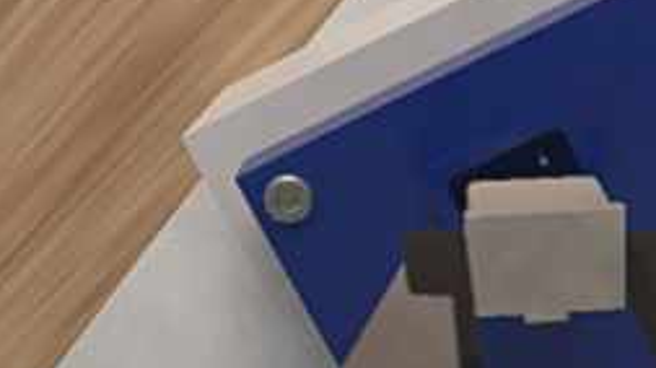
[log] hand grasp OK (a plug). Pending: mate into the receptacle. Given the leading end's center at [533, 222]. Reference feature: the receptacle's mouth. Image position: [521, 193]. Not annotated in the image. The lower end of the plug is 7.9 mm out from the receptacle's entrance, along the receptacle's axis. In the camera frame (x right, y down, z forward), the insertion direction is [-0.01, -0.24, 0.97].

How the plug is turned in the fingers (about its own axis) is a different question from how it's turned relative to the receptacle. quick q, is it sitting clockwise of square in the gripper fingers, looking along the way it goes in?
no
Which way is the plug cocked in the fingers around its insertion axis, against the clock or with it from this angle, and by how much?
Against the clock, 3°
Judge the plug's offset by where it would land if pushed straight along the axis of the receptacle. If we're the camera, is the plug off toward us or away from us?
away from us
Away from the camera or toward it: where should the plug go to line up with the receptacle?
Toward it
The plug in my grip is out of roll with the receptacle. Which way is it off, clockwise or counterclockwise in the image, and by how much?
Clockwise, by 24°.
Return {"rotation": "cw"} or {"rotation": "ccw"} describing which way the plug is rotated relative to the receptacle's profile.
{"rotation": "cw"}
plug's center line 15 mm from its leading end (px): [546, 262]
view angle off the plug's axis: 18°
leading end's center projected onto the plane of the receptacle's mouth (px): [528, 205]
